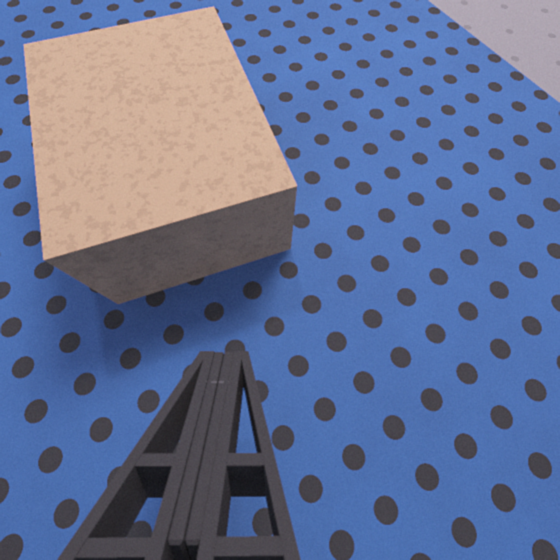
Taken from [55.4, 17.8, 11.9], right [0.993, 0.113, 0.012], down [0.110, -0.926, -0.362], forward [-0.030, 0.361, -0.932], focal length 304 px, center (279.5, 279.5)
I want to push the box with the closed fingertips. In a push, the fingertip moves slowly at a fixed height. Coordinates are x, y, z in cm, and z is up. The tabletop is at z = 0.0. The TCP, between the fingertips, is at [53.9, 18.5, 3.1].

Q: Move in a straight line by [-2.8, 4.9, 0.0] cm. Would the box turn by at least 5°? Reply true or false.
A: false
